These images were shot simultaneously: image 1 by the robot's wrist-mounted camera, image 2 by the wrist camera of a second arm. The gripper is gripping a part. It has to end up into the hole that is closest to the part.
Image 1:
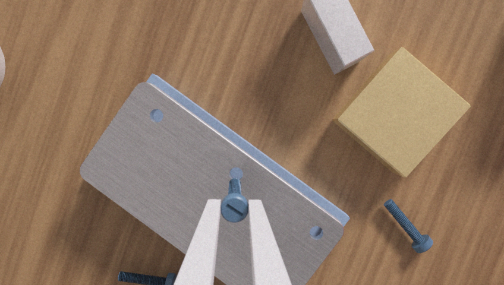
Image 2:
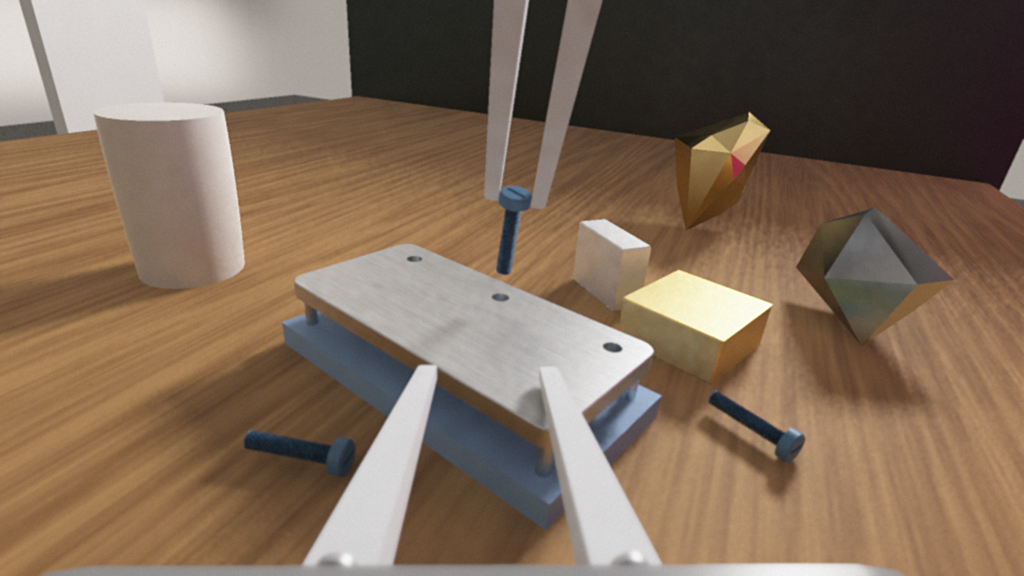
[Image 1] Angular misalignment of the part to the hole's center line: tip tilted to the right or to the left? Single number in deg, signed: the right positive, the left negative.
-5
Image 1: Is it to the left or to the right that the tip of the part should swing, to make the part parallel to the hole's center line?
Right
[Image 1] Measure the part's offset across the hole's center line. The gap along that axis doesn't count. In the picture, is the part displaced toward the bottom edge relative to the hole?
Yes
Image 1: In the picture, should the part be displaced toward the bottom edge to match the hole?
No
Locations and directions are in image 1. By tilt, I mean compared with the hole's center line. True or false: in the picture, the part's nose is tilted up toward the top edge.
True
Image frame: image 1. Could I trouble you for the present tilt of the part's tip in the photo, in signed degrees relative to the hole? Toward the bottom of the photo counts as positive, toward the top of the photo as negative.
-10°
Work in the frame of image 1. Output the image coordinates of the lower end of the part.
(234, 183)
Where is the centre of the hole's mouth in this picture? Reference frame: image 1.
(236, 174)
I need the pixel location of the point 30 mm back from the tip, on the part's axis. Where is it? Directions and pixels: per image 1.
(234, 207)
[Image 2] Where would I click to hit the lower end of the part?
(503, 271)
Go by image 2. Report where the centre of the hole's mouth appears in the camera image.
(500, 297)
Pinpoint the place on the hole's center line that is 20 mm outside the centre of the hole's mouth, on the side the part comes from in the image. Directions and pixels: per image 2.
(503, 250)
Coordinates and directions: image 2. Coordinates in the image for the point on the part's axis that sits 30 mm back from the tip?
(514, 200)
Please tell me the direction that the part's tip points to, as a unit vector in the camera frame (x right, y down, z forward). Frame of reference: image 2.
[-0.14, 0.80, 0.59]
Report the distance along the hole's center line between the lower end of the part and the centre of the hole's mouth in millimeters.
13 mm
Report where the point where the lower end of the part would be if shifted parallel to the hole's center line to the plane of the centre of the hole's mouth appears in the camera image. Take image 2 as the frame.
(501, 300)
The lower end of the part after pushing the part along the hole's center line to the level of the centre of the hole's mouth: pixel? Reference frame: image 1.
(237, 179)
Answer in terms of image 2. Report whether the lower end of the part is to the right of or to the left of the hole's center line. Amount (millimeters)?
0 mm
